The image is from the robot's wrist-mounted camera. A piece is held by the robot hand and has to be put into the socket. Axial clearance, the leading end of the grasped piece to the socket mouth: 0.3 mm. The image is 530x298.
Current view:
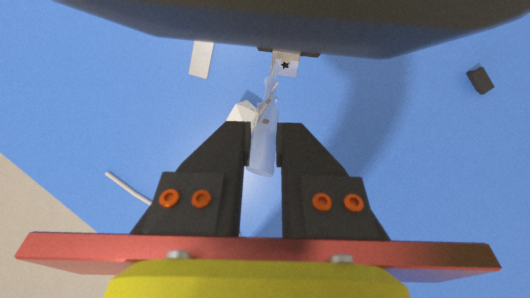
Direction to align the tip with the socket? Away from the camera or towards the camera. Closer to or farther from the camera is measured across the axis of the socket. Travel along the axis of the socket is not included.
Towards

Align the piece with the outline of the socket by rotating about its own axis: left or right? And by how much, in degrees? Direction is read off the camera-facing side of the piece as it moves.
Unclear from this view: probably between 30° left and 5° right. I'd look again from closer, or from another side.

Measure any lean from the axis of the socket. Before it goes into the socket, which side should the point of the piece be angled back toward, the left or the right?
It should be angled back toward the right.

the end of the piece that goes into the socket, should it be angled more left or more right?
right

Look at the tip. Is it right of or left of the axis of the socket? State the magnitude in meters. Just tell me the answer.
0.0055 m left

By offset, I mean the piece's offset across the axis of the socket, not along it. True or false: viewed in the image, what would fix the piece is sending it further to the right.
True

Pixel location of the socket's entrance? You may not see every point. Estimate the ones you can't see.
(285, 65)

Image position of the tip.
(273, 64)

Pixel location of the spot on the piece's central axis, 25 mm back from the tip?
(269, 98)

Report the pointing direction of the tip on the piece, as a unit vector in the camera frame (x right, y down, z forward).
[0.10, -0.82, 0.56]

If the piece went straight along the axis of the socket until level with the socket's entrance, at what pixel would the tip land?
(274, 64)

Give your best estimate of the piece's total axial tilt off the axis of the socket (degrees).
5

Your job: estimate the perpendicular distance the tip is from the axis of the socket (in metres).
0.0056
